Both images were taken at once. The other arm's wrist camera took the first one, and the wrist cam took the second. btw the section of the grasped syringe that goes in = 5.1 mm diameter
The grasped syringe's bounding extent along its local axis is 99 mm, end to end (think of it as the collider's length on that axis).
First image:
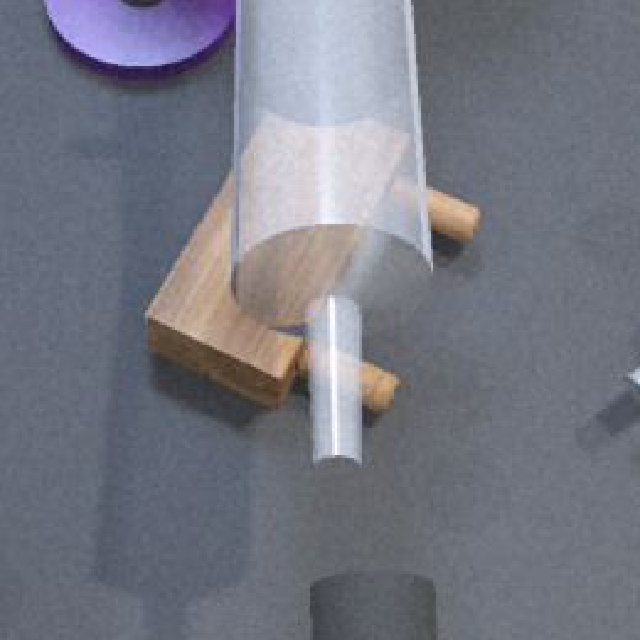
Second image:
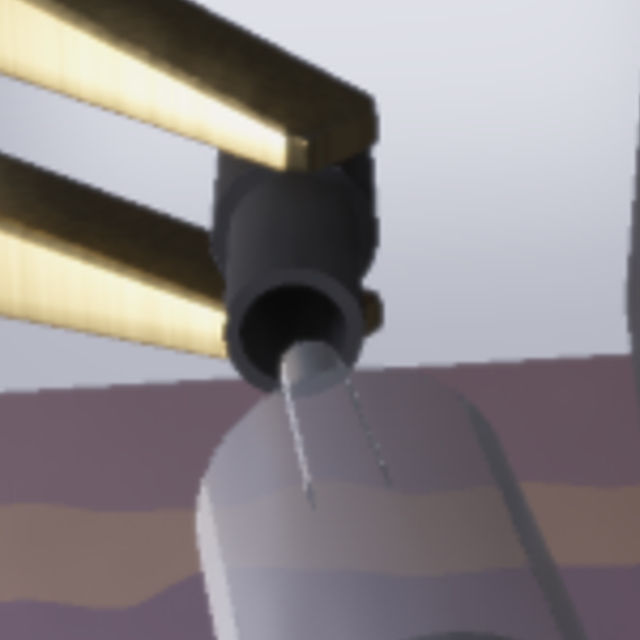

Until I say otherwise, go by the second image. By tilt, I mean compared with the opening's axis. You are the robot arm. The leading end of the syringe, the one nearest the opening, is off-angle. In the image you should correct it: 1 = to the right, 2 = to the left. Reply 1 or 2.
1

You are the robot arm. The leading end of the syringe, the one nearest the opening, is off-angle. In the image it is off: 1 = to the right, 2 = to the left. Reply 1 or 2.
2

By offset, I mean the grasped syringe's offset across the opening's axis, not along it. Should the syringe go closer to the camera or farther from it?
Farther

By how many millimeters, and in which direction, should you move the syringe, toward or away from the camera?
2.7 mm away from the camera

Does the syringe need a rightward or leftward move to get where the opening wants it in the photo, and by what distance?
Leftward, 1.2 mm
